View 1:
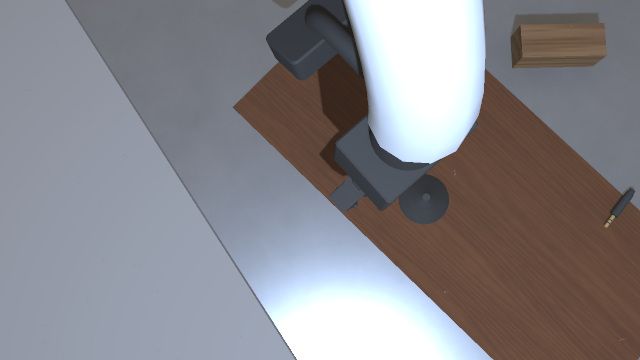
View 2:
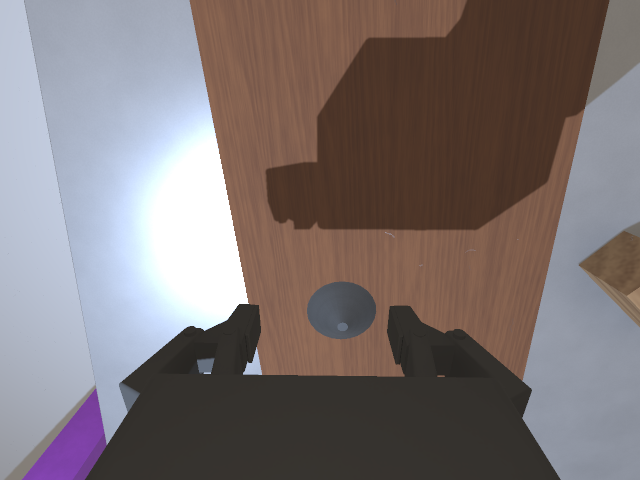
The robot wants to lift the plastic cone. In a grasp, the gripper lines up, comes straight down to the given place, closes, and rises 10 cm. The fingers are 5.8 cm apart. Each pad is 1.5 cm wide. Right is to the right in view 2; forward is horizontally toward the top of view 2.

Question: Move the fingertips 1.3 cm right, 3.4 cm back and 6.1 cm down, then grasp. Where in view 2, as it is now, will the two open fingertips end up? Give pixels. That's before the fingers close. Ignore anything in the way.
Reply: (300, 304) and (387, 305)

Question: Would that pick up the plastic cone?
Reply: No

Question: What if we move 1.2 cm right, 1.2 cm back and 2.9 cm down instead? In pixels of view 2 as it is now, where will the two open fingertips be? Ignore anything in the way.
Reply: (294, 303) and (399, 304)

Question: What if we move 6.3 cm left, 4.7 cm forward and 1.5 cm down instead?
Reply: (117, 207) and (247, 208)

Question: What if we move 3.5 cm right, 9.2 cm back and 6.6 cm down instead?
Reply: (332, 365) and (409, 366)

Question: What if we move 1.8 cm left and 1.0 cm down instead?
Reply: (226, 304) and (345, 305)

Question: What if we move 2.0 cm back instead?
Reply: (263, 351) and (384, 353)

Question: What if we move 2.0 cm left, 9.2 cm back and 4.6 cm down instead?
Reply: (253, 385) and (336, 386)

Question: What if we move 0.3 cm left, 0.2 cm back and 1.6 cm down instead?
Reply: (259, 301) and (375, 302)

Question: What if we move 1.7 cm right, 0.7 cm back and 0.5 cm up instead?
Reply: (297, 336) and (427, 338)
